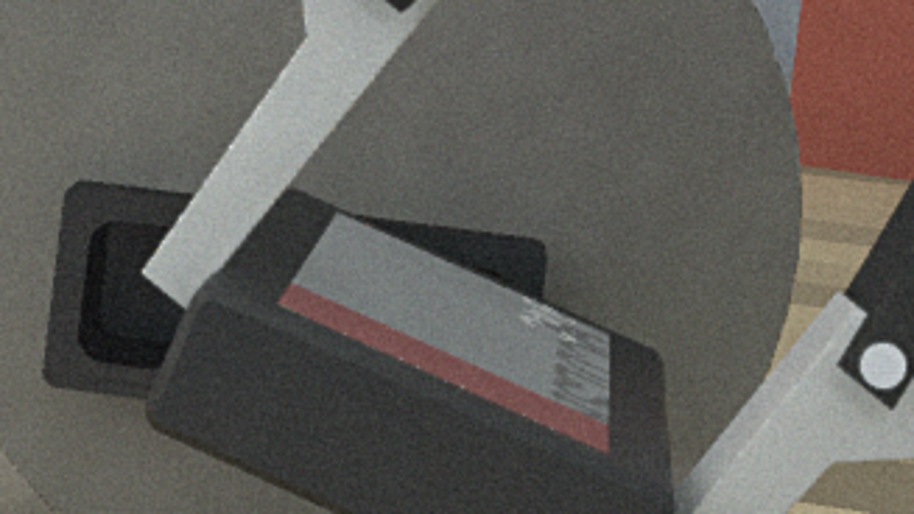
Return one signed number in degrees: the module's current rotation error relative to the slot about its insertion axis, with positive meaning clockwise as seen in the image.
17
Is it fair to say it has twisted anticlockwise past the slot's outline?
No
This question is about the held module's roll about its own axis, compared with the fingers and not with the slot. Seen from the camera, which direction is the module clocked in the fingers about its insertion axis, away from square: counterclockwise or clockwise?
counterclockwise
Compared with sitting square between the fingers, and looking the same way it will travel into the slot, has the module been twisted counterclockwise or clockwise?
counterclockwise
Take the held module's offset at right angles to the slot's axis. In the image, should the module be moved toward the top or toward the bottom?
Bottom
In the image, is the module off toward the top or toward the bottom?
Top
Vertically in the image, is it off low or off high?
High
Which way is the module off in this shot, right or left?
It's off to the right.
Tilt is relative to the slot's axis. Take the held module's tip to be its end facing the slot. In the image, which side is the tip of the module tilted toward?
Right
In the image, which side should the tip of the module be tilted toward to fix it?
Left
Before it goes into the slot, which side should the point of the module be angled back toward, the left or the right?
It should be angled back toward the left.
